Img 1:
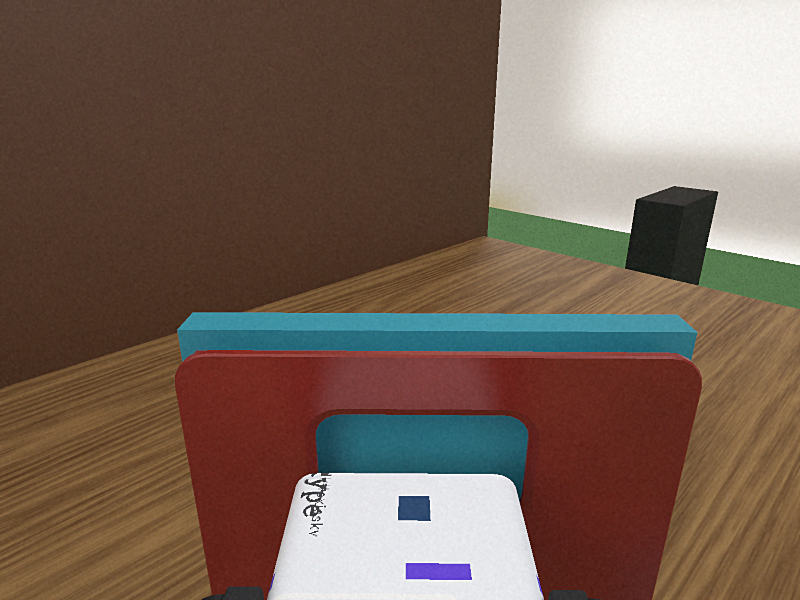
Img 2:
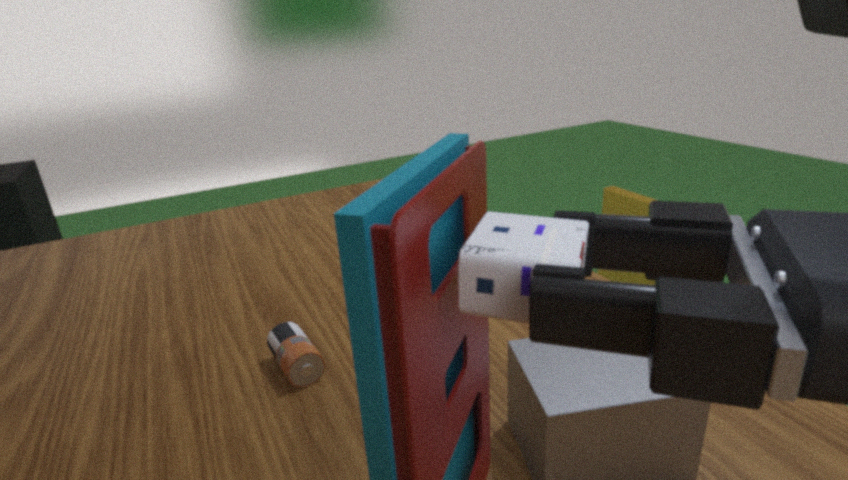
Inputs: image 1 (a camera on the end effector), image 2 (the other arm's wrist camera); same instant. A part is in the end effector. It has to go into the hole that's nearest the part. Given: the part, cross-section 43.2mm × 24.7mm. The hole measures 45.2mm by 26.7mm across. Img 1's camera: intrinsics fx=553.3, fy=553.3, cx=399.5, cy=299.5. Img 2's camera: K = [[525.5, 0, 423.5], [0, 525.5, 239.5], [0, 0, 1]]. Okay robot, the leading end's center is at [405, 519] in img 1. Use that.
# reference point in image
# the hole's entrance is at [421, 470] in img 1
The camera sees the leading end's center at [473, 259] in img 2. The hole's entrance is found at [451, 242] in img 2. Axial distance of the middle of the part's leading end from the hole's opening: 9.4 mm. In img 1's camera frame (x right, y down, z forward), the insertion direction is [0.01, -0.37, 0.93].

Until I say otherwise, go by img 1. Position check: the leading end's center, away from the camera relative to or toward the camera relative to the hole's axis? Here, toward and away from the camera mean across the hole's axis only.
Away
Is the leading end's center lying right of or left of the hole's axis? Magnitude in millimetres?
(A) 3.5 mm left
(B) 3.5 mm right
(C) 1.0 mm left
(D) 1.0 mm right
A
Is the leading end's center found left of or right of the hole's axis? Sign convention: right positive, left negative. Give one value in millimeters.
-3.5
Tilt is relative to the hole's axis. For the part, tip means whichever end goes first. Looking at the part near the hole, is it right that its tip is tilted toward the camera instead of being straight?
Yes
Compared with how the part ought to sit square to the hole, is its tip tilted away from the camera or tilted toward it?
Toward it
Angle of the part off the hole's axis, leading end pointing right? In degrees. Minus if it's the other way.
-0.1
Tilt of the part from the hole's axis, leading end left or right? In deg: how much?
Left, 0.1°
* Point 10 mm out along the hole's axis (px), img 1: [422, 503]
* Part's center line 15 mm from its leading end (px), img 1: [405, 583]
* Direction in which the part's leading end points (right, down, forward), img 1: [0.01, -0.41, 0.91]
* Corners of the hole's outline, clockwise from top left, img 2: [466, 190], [468, 250], [434, 302], [429, 231]
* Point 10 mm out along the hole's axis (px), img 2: [477, 244]
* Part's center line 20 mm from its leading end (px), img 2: [528, 266]
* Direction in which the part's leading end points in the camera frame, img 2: [-0.94, -0.11, 0.32]
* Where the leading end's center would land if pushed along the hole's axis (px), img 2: [449, 256]
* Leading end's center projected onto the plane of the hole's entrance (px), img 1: [405, 486]
